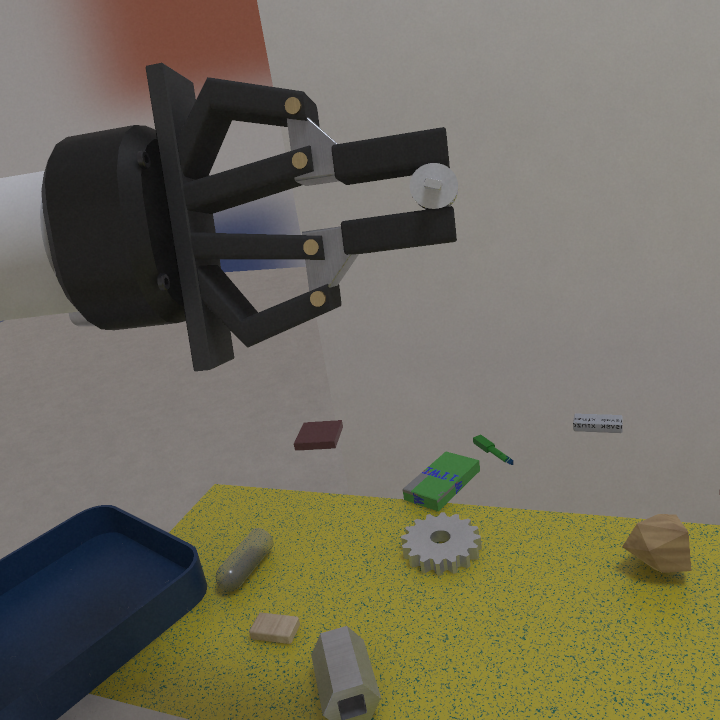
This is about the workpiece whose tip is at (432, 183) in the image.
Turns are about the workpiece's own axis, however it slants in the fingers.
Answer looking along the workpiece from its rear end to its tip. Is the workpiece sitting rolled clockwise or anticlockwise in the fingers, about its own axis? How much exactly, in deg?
19 degrees anticlockwise
